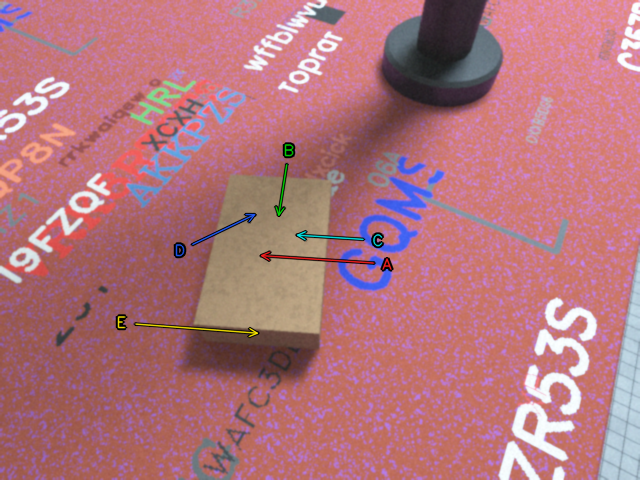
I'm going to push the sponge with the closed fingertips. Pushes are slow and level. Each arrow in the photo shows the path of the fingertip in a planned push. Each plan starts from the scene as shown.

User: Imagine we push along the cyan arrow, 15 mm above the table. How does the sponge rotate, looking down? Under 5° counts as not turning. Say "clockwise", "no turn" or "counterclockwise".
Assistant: counterclockwise

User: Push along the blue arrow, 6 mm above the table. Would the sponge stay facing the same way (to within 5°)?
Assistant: No
